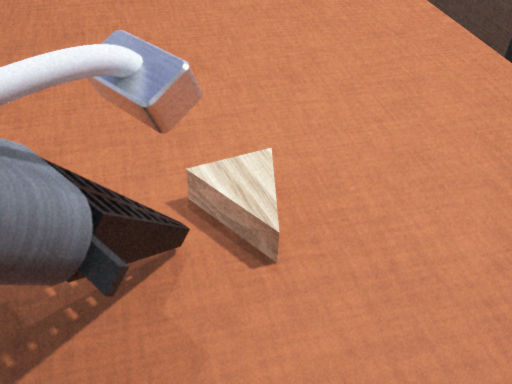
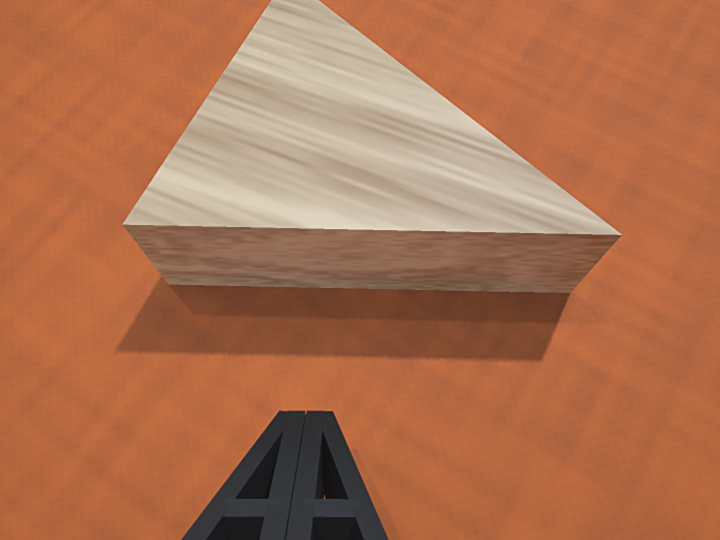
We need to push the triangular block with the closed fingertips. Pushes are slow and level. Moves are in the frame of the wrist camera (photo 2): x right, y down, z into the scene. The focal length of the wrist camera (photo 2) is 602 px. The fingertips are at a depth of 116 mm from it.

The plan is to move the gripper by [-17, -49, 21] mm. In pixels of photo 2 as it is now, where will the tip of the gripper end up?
[239, 199]

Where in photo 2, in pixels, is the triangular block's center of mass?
[341, 173]

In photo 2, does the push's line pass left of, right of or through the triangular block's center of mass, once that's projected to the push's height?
Left of it

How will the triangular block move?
It slides, and turns clockwise by about 25° (seen from above).

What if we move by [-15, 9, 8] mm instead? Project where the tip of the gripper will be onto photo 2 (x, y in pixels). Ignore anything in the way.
[237, 475]
